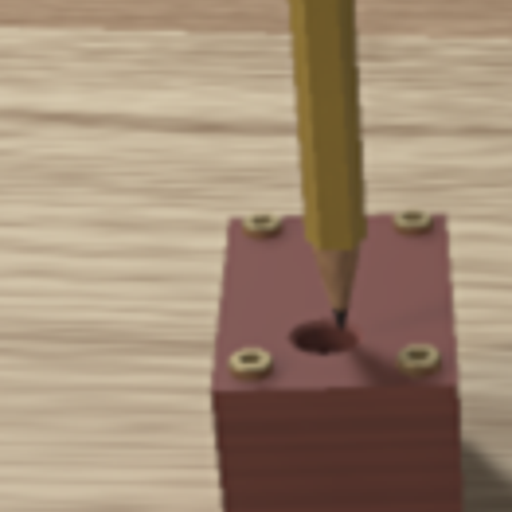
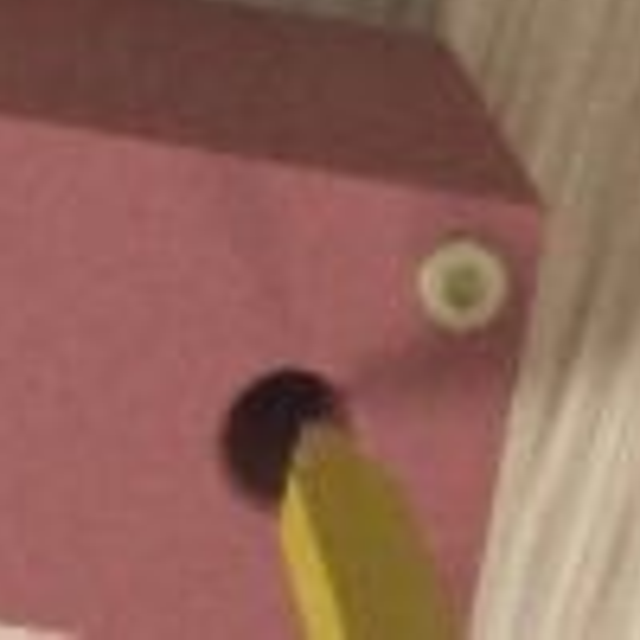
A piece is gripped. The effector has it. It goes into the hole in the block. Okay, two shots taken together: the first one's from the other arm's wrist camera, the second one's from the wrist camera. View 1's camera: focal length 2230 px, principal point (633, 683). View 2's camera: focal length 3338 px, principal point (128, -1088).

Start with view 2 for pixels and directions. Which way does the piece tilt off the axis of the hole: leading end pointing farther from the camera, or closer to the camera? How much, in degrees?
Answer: 0°

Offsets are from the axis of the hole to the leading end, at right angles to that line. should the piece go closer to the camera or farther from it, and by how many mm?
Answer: farther from the camera, 1.7 mm

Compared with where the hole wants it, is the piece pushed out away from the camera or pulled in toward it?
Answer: Pulled in

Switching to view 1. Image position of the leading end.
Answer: (341, 328)

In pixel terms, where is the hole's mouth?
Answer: (326, 336)

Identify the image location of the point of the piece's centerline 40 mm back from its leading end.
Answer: (325, 58)

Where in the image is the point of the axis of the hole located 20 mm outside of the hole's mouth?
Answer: (317, 208)

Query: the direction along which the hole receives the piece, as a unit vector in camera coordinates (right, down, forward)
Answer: [-0.02, 0.80, 0.60]

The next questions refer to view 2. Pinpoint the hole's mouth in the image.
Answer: (291, 439)

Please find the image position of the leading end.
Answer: (311, 418)

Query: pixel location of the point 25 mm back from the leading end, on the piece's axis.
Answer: (367, 587)

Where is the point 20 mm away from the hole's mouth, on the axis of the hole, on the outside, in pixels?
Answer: (334, 572)

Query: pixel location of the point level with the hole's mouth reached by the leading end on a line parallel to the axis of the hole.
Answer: (307, 408)

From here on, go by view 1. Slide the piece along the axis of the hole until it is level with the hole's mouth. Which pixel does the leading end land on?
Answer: (342, 338)
